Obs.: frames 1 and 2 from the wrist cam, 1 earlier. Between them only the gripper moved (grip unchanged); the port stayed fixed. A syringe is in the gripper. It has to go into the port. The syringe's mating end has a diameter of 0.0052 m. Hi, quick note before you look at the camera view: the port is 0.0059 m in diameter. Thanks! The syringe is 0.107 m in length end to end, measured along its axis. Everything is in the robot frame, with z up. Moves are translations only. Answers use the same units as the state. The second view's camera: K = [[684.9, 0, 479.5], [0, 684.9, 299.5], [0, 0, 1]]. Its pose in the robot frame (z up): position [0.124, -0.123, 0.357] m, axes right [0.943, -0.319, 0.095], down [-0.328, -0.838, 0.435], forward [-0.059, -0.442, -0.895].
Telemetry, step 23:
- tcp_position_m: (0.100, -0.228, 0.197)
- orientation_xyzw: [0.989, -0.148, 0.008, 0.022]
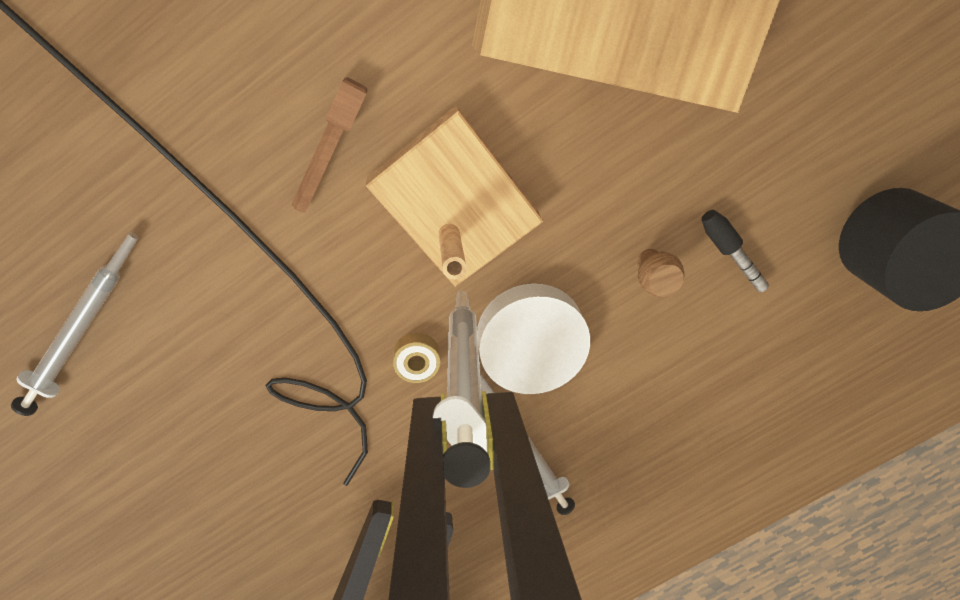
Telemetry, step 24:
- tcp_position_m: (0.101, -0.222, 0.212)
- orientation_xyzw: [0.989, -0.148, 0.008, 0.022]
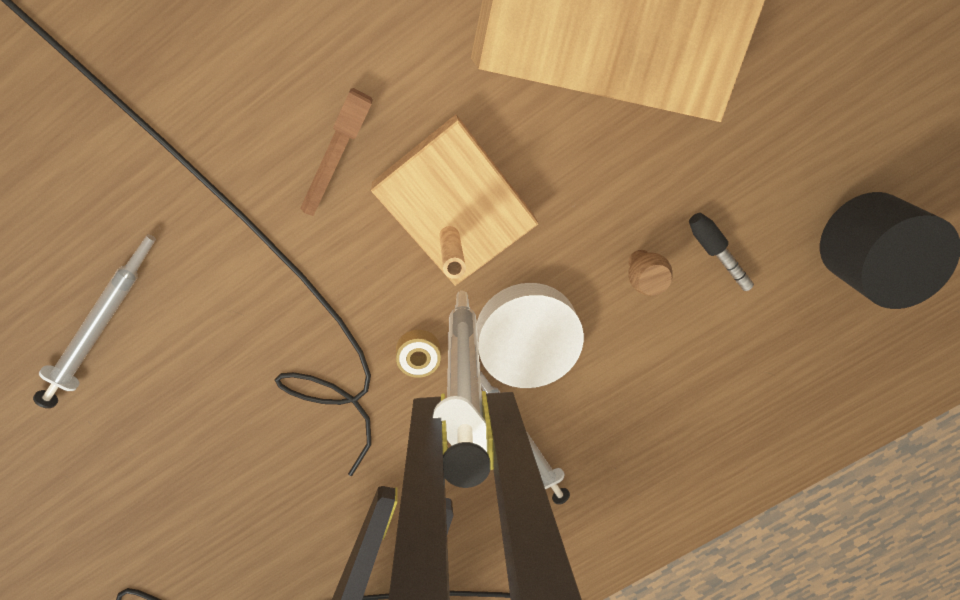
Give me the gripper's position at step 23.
(0.100, -0.228, 0.197)
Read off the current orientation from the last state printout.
[0.989, -0.148, 0.008, 0.022]
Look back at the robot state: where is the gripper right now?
(0.101, -0.222, 0.212)
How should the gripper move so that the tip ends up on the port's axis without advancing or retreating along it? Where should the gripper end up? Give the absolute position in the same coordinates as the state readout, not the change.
(0.099, -0.224, 0.212)
